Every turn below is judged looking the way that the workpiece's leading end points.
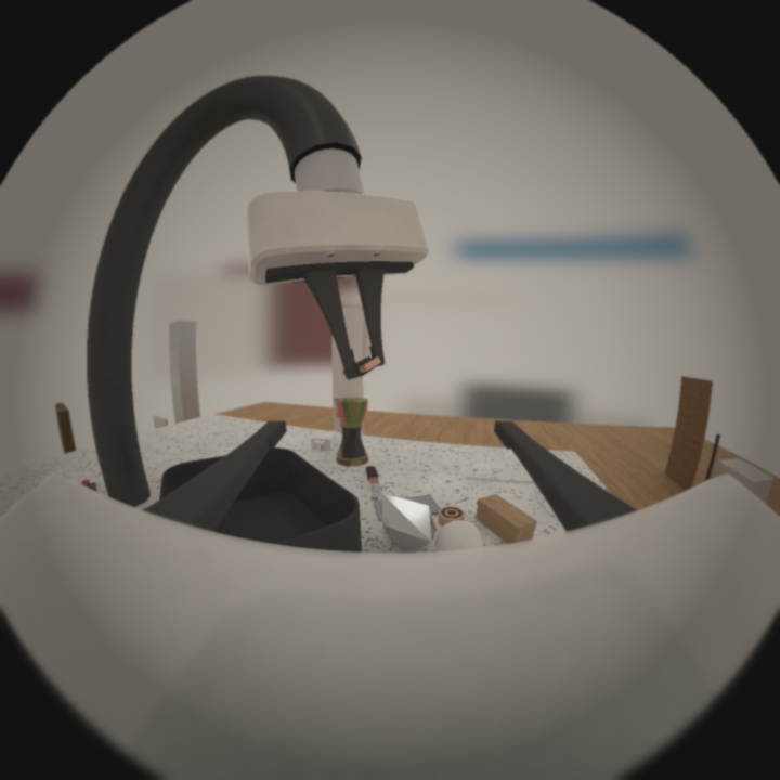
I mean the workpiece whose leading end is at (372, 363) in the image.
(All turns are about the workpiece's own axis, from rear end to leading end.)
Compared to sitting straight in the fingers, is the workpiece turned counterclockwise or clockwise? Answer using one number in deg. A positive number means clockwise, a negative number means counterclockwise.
19
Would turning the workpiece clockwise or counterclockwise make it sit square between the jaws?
counterclockwise
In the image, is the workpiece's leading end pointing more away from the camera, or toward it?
toward
